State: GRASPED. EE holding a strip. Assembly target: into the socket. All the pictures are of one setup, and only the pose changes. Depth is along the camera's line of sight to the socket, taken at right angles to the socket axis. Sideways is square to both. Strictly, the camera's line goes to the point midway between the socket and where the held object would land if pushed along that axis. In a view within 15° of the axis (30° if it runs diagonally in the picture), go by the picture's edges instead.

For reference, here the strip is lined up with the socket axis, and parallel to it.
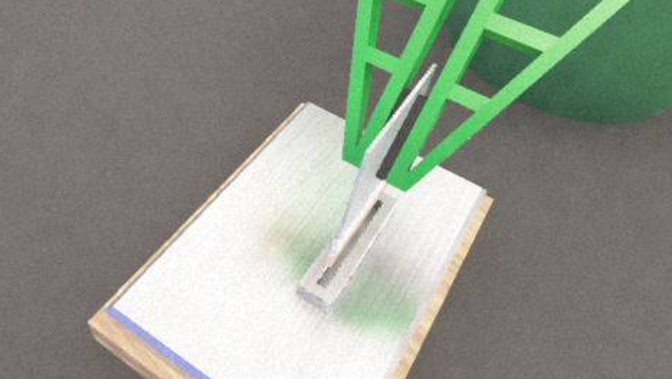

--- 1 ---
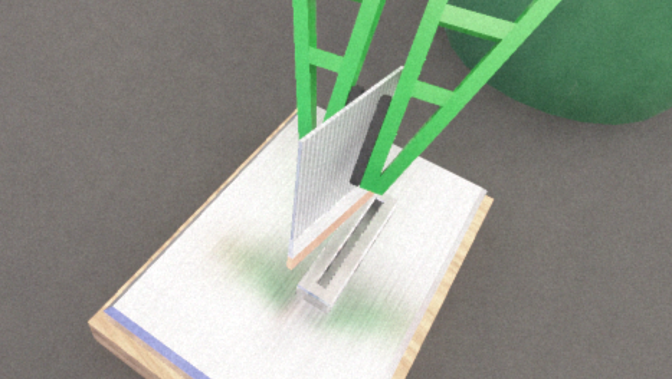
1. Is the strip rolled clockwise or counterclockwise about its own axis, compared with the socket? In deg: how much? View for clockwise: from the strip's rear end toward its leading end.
Clockwise, 10°
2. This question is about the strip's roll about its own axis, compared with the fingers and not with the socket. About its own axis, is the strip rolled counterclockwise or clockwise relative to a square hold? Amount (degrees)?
Clockwise, 20°
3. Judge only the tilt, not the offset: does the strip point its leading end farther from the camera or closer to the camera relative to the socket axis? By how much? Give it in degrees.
Closer, 2°
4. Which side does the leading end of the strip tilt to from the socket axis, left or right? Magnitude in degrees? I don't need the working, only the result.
Right, 5°
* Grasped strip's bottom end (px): [332, 228]
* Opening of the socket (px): [352, 239]
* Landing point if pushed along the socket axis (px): [326, 248]
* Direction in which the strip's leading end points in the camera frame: [-0.01, 0.68, 0.73]
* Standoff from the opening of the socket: 8.3 mm

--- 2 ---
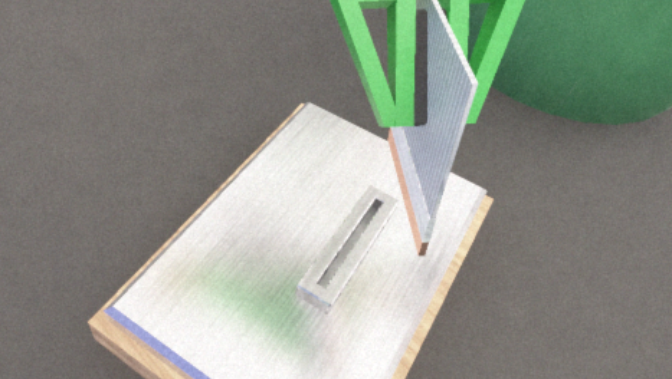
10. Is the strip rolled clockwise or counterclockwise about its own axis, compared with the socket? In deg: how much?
Counterclockwise, 35°
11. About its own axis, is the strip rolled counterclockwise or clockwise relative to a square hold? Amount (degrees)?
0°
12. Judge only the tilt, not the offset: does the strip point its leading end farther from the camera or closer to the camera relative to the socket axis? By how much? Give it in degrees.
0°
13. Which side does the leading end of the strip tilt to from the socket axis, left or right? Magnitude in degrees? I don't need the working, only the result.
Right, 8°
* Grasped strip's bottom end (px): [404, 192]
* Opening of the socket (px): [352, 239]
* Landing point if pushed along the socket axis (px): [369, 267]
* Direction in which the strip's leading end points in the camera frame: [0.05, 0.68, 0.73]
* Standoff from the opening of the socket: 28.4 mm

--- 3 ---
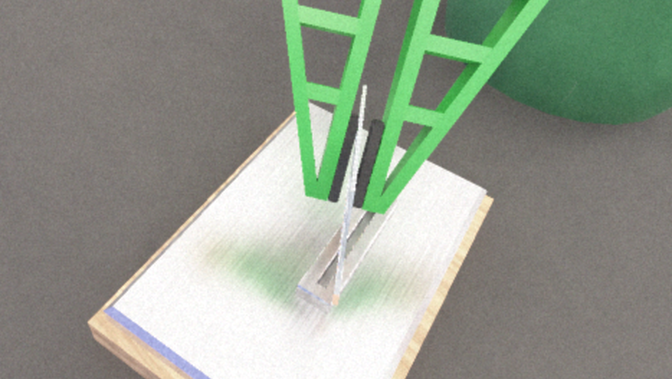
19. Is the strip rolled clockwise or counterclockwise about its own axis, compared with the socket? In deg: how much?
Counterclockwise, 22°
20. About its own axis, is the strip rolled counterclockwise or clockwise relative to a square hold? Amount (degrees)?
0°
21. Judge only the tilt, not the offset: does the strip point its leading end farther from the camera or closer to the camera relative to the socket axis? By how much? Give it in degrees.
Closer, 1°
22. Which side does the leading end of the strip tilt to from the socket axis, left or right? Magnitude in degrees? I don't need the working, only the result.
Right, 7°
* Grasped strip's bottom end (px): [341, 249]
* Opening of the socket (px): [352, 239]
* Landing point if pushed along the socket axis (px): [340, 253]
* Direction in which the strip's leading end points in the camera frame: [0.03, 0.68, 0.73]
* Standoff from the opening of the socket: 1.9 mm

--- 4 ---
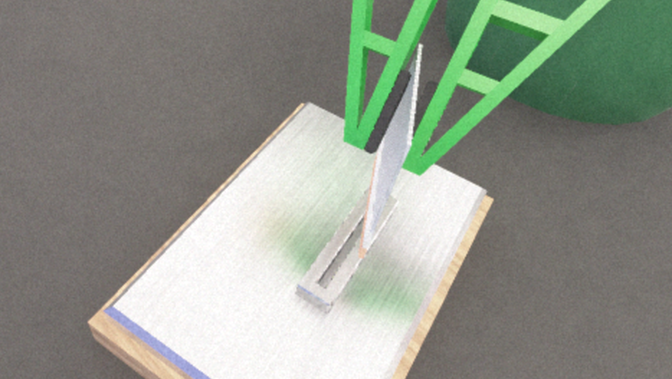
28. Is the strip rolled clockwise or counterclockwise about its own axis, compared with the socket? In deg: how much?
Counterclockwise, 19°
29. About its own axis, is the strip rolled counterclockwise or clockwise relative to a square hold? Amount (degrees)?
Counterclockwise, 16°
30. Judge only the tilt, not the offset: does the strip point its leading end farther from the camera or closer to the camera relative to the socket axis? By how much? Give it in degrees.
0°
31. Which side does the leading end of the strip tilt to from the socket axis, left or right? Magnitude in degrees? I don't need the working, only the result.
0°
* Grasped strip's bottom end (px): [369, 206]
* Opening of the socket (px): [352, 239]
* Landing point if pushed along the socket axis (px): [362, 223]
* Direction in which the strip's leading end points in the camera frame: [-0.07, 0.63, 0.77]
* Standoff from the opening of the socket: 7.1 mm

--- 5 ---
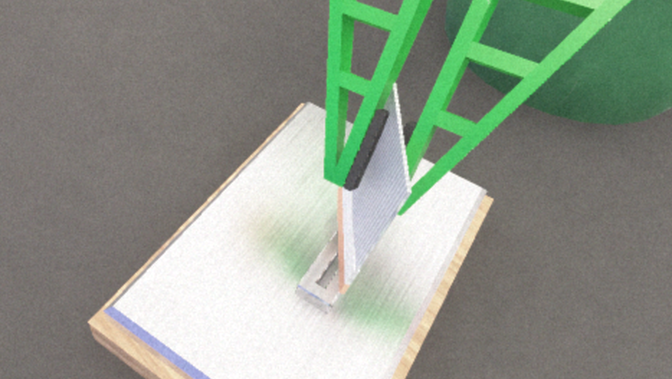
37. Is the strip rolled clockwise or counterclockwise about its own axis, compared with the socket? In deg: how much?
Counterclockwise, 29°
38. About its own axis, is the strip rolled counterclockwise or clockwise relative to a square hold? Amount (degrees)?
Counterclockwise, 30°
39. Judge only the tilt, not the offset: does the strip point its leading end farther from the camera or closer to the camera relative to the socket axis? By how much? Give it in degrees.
Closer, 3°
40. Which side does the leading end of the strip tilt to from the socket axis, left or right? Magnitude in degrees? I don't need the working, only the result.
Left, 6°
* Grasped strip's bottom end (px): [340, 238]
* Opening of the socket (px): [352, 239]
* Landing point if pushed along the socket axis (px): [339, 241]
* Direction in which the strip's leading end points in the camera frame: [-0.20, 0.63, 0.75]
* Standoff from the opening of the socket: 1.2 mm

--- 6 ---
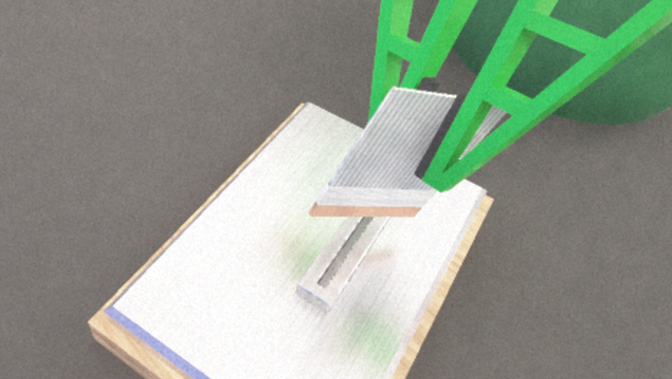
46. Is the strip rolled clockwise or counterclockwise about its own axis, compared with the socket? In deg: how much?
Clockwise, 41°
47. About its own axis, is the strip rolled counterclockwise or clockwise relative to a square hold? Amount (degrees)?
Clockwise, 23°
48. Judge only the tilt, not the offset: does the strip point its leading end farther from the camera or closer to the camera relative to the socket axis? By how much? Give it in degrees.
Closer, 11°
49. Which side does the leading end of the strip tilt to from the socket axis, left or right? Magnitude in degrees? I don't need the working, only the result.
Left, 13°
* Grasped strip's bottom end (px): [363, 214]
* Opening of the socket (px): [352, 239]
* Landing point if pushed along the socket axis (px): [356, 232]
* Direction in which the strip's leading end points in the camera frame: [-0.34, 0.65, 0.68]
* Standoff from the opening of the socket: 7.4 mm

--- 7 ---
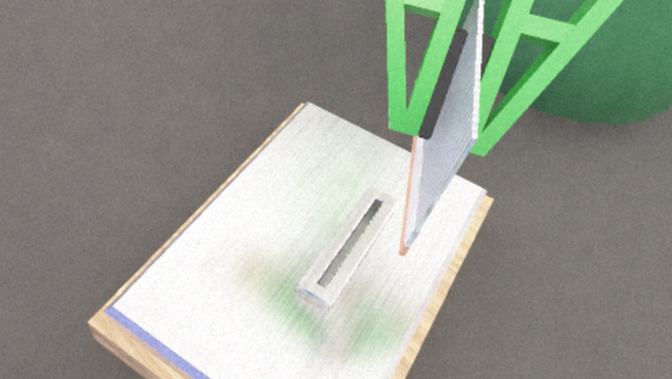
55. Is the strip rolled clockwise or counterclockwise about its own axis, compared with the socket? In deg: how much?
Counterclockwise, 20°
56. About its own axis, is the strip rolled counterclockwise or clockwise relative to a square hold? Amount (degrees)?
Counterclockwise, 6°
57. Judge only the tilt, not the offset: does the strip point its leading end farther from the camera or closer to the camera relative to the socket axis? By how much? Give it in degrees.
Farther, 8°
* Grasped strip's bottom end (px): [409, 189]
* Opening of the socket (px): [352, 239]
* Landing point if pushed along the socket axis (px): [377, 257]
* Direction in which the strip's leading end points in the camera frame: [-0.02, 0.52, 0.85]
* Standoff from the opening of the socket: 26.0 mm
